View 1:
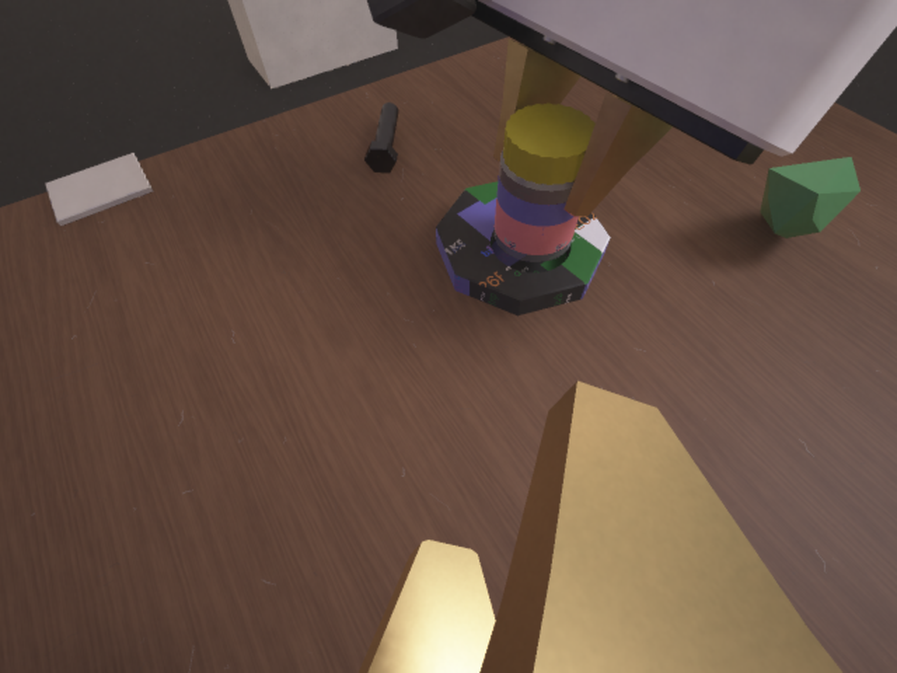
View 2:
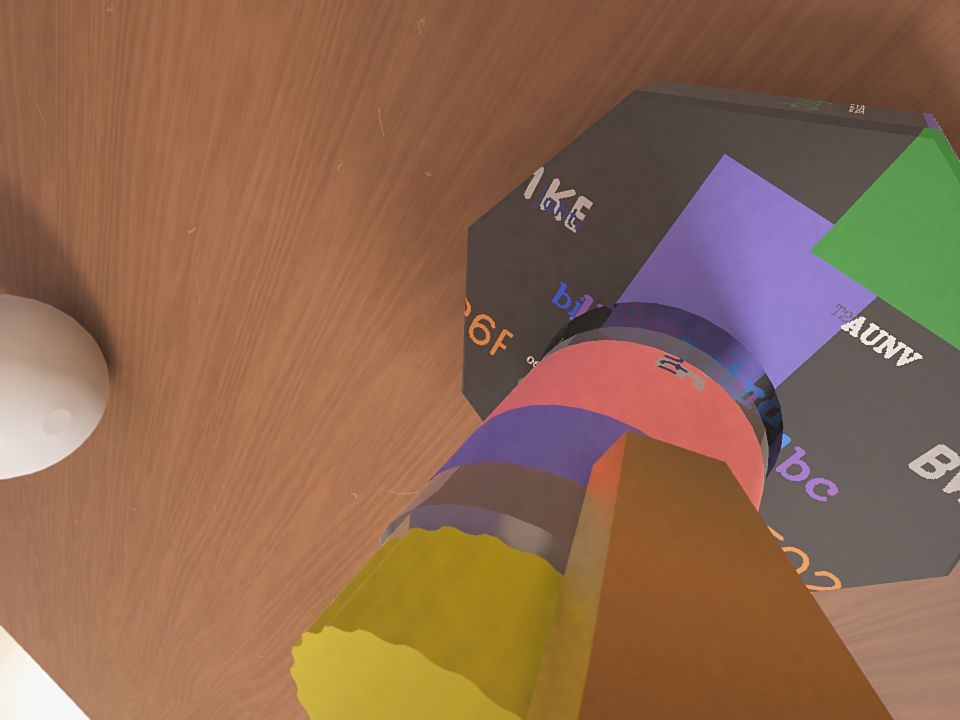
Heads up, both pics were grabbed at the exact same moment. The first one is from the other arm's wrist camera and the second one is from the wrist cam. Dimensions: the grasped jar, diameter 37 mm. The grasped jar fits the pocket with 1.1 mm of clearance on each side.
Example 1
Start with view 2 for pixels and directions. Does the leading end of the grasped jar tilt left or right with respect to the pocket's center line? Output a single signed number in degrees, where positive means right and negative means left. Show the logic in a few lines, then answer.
Leading end at (639, 430)
30 mm back along its center line: (564, 567)
If it were straight, that would be at (564, 567)
The difference has a component of 0.0 px left
At about 8.85 px/mm, that's 0.0 / 8.85 = 0.0 mm
Its back end leans asin(0.0 / 30) = 0° that way
=> 0

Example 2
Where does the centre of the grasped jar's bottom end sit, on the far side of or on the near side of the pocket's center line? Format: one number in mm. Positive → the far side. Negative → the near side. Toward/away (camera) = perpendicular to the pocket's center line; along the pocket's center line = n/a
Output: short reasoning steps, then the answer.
View 2: leading end at (639, 430), pocket at (646, 415)
View 1: leading end at (532, 236), pocket at (530, 242)
Let g be the gap along the axis, d the offset away from view 2's camera, and s the offset to the right in view 2
s ≈ 0.0 mm
In view 2 it looks 2.6 mm out along the axis: 0.59 g + 0.81 d = 2.6
In view 1 it looks 2.9 mm out along the axis: 0.71 g - 0.32 d + 0.63 s = 2.9
Solving: g = 4.2 mm, d = 0.2 mm
=> 0.2

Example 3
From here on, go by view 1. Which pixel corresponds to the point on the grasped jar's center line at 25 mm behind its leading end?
(539, 194)

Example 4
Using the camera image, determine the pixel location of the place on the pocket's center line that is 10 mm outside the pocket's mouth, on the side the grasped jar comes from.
(533, 226)

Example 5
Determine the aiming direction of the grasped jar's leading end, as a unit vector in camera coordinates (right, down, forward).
[0.01, 0.55, 0.83]

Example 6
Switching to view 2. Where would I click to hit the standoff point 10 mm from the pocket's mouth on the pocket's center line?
(627, 450)

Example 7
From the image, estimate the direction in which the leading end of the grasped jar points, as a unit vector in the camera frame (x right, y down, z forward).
[0.49, -0.45, 0.74]

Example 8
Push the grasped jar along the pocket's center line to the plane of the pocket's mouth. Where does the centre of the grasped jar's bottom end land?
(646, 416)

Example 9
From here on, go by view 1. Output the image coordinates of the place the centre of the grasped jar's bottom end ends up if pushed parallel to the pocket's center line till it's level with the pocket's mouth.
(531, 242)
